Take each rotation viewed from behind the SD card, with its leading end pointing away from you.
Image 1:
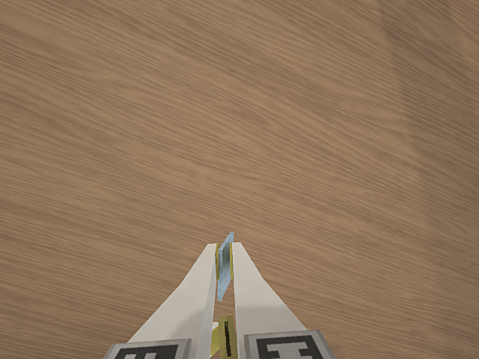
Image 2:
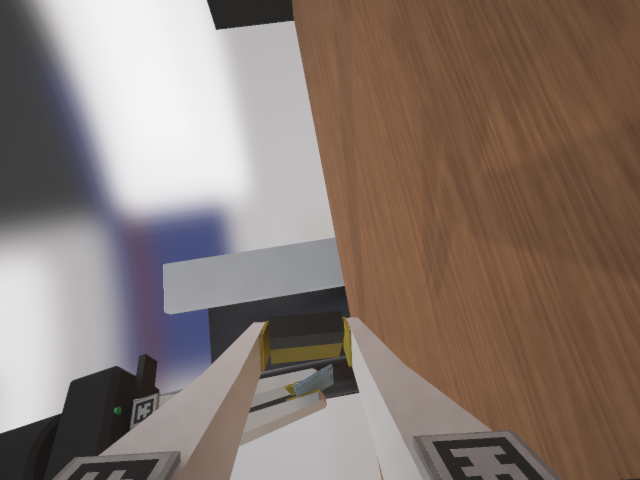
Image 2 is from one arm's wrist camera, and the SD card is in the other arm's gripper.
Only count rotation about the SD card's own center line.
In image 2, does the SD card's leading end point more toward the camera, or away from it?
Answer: Toward

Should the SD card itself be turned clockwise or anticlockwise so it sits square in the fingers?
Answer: Anticlockwise

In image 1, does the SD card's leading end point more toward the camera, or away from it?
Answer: Away
